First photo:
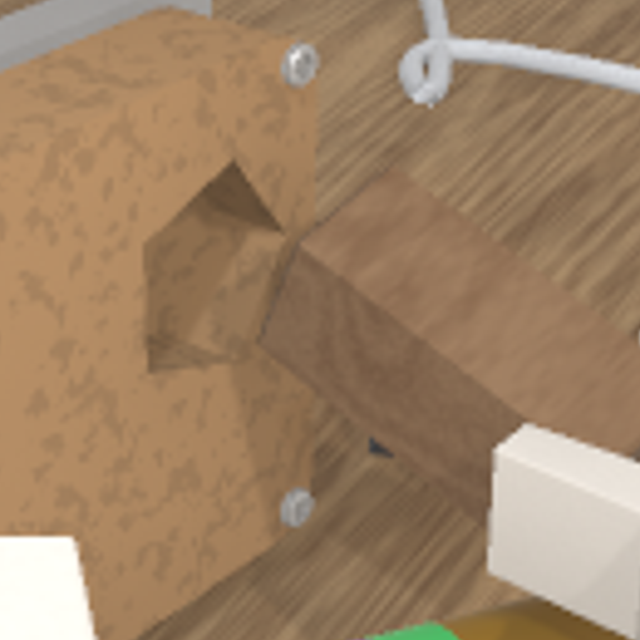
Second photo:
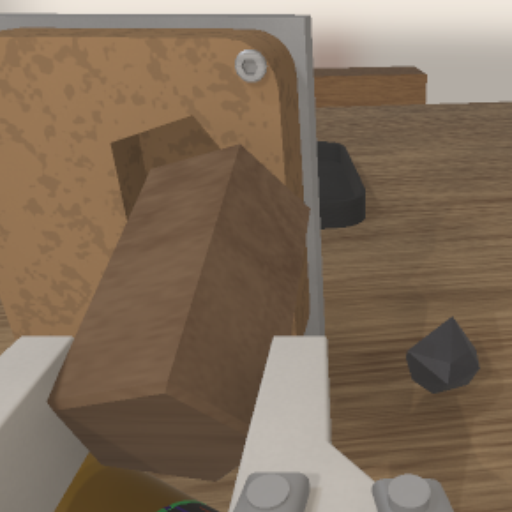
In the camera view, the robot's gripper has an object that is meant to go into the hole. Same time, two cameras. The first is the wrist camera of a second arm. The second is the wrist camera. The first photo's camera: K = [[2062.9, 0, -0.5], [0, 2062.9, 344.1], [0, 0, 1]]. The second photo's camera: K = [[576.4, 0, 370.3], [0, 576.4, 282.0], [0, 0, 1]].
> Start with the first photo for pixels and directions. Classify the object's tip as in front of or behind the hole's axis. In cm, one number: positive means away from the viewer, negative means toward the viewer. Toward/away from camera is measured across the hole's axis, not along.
+1.30
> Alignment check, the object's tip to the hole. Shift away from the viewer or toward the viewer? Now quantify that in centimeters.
toward, 1.30 cm
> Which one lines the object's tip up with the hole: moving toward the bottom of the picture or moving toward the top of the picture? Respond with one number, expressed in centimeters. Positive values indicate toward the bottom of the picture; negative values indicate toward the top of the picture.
+0.88
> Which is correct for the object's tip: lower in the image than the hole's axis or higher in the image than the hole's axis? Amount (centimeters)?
higher, 0.88 cm
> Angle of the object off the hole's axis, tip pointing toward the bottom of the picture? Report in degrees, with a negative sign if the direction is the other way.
-17.2
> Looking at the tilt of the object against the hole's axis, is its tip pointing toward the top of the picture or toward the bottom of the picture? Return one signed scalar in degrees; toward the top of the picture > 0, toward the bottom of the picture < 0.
+17.2
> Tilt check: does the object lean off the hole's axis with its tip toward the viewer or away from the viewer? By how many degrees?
toward, 12.6 degrees
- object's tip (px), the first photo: (331, 258)
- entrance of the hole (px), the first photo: (210, 275)
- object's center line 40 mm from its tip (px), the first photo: (535, 414)
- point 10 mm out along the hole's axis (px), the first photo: (260, 294)
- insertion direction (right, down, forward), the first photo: [-0.70, -0.30, 0.65]
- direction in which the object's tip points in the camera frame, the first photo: [-0.68, -0.59, 0.43]
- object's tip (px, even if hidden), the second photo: (230, 204)
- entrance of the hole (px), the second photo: (179, 188)
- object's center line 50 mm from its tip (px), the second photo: (173, 403)
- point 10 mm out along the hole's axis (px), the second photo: (164, 202)
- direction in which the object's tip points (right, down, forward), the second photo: [0.04, -0.76, 0.65]
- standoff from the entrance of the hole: 1.12 cm
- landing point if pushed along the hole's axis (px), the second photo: (243, 188)
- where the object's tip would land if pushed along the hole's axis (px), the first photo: (275, 238)
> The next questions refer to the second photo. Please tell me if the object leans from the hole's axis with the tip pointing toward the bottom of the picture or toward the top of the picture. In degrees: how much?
up, 21.2 degrees
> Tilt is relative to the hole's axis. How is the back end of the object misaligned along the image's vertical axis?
Tilted down
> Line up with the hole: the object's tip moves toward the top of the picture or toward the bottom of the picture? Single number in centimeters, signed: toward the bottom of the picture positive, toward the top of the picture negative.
+0.04
